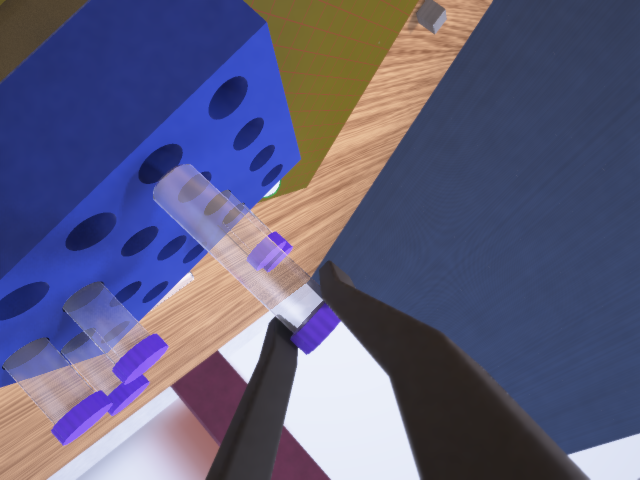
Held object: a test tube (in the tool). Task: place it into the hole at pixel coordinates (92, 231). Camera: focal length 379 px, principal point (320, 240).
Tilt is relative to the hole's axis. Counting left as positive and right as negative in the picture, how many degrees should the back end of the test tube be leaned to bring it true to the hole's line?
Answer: 2°

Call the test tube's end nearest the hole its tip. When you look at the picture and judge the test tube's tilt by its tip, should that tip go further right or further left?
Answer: The tip should go further right.

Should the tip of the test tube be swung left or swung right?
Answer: It should be swung right.

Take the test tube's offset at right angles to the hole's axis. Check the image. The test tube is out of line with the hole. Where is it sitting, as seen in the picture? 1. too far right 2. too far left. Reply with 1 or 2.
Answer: 1

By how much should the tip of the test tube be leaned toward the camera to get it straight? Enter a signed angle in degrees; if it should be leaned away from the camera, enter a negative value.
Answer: -2°

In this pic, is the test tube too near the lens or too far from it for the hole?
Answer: Too near

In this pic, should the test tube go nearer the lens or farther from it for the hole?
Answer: Farther

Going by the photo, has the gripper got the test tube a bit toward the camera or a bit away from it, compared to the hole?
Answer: A bit toward the camera, 12 mm.
